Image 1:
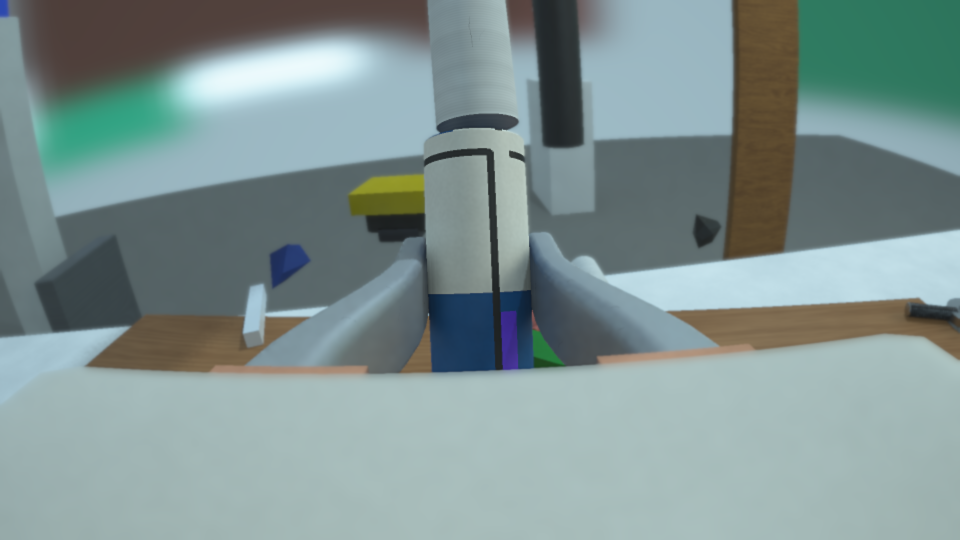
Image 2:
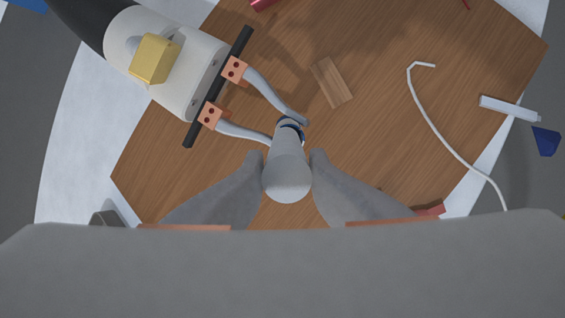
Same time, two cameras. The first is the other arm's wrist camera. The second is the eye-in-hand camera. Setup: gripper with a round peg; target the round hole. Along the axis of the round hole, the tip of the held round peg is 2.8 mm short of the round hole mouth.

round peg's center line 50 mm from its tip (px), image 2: [286, 154]
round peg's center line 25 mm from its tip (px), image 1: [467, 13]
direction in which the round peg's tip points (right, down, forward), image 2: [0.01, -0.19, 0.98]
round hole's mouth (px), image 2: [289, 139]
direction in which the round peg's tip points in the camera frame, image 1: [0.09, 1.00, 0.01]
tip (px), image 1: [477, 125]
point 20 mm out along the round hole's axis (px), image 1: [469, 51]
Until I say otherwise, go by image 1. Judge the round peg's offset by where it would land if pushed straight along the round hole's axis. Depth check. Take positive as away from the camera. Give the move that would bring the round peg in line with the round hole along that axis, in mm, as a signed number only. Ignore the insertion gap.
+2
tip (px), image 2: [286, 139]
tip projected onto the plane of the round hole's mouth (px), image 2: [285, 139]
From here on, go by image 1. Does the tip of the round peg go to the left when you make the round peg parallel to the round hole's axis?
yes
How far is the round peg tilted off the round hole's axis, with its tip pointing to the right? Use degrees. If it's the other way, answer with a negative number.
3
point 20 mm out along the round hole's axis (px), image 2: [289, 145]
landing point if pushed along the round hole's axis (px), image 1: [478, 139]
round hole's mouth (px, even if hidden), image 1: [473, 141]
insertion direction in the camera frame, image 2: [0.01, -0.25, 0.97]
